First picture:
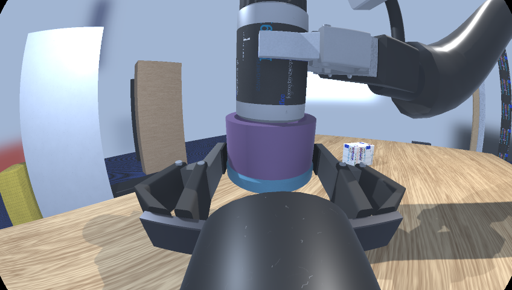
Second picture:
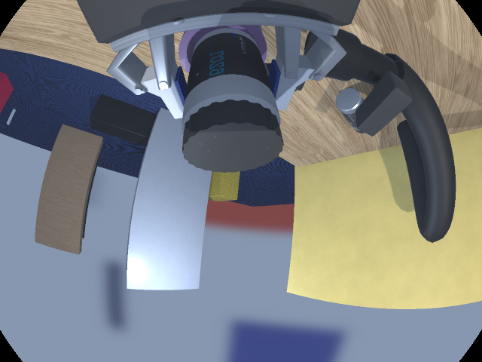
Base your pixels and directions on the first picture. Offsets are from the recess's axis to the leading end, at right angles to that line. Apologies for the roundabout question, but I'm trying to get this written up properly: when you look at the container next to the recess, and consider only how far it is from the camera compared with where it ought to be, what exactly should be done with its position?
Move it farther from the camera
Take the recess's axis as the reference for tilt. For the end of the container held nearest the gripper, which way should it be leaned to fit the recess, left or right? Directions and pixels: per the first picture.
left
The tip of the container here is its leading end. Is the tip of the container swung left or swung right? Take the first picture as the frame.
It's swung left.
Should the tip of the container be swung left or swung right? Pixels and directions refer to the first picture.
It should be swung right.
